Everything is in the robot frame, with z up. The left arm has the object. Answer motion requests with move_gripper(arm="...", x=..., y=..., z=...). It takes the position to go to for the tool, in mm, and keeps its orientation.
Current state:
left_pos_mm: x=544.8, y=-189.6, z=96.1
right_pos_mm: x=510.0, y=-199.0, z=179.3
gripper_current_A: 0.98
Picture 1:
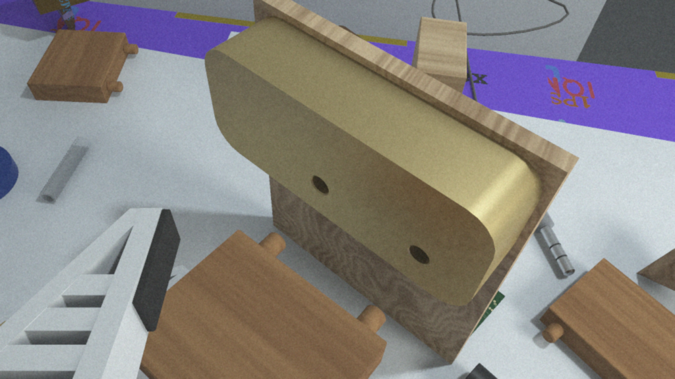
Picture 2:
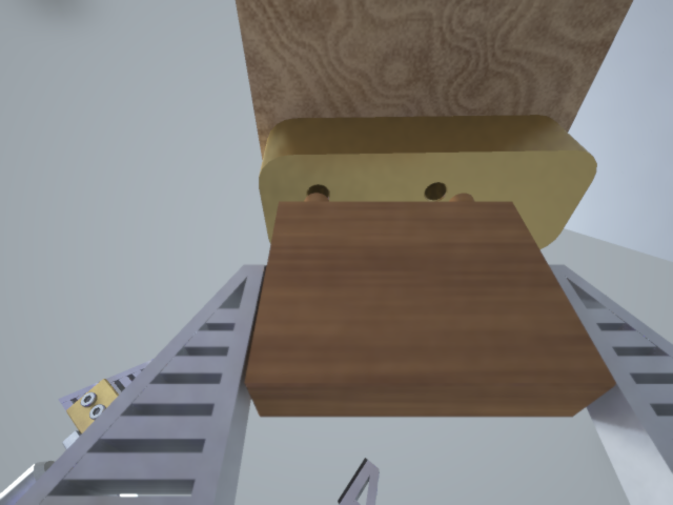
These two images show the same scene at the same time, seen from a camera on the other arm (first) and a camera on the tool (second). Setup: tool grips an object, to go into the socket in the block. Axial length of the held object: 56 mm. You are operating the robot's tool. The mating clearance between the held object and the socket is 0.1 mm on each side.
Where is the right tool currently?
x=510.0, y=-199.0, z=179.3

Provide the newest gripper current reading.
0.98 A
